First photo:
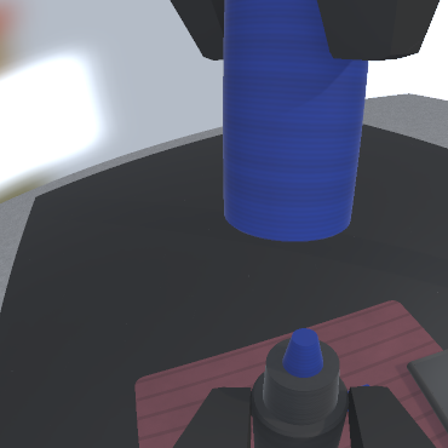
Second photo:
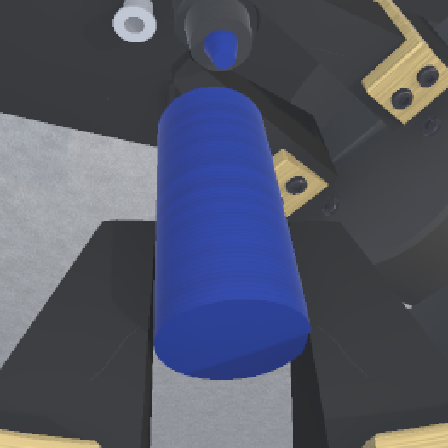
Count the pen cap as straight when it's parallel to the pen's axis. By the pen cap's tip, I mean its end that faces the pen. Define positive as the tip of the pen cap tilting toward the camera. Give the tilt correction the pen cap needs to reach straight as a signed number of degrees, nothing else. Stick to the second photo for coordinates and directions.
3
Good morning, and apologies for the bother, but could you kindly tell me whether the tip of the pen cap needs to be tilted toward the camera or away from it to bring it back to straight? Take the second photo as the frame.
Toward
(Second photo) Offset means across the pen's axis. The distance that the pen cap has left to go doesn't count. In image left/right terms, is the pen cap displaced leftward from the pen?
Yes
